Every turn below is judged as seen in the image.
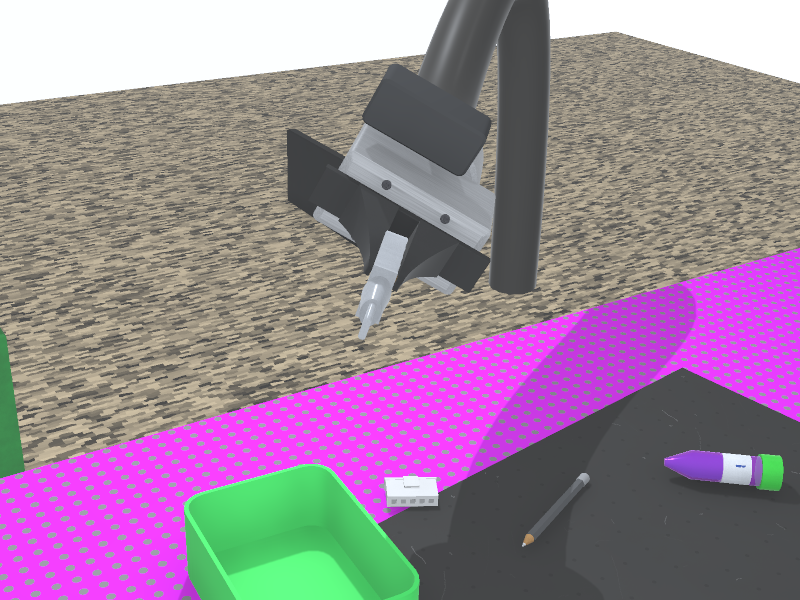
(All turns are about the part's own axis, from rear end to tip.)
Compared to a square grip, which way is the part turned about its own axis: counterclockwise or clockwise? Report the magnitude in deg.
10° counterclockwise
